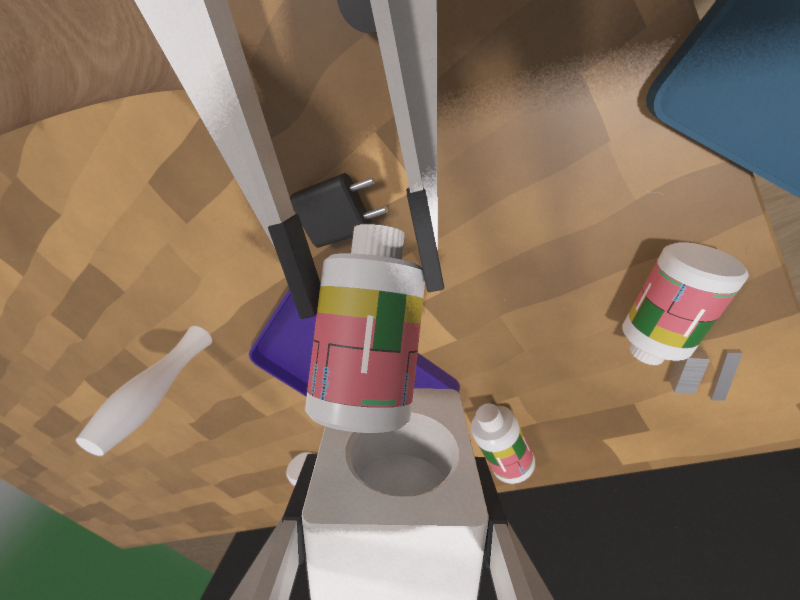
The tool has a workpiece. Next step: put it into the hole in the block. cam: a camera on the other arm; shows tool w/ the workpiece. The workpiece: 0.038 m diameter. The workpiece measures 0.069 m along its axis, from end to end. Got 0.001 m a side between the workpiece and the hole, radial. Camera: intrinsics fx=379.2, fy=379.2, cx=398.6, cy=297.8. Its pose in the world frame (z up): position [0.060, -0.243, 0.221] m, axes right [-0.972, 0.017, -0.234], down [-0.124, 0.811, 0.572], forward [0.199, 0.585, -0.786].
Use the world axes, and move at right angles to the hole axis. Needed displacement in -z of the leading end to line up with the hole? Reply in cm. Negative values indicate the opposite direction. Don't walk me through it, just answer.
0.70

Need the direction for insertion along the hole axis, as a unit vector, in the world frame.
[-0.02, 0.97, 0.24]

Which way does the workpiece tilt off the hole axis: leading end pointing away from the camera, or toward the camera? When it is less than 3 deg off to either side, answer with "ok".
toward

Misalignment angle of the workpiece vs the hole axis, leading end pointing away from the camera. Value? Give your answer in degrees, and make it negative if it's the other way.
-25

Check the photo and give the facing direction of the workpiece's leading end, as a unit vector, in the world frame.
[-0.03, 0.77, 0.64]

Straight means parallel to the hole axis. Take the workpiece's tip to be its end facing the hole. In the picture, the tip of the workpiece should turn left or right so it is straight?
right

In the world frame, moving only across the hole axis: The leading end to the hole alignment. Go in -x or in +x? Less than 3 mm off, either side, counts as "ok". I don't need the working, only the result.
-x

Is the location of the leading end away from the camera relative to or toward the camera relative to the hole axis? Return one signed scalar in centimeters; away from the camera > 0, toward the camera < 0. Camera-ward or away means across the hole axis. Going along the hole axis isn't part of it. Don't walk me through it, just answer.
-0.27

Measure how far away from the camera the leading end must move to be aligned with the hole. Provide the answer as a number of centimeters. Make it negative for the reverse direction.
0.27

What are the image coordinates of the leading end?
(357, 418)

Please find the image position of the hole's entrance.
(402, 448)

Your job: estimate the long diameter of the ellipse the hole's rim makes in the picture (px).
103 px

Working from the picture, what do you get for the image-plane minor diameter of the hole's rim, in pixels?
76 px

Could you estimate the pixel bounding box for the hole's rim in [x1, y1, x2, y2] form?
[350, 414, 453, 491]

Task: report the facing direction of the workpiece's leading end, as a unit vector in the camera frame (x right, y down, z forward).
[-0.11, 0.99, -0.06]

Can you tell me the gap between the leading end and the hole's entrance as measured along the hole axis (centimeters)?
1.71 cm

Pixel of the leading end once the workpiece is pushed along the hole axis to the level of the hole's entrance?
(358, 454)
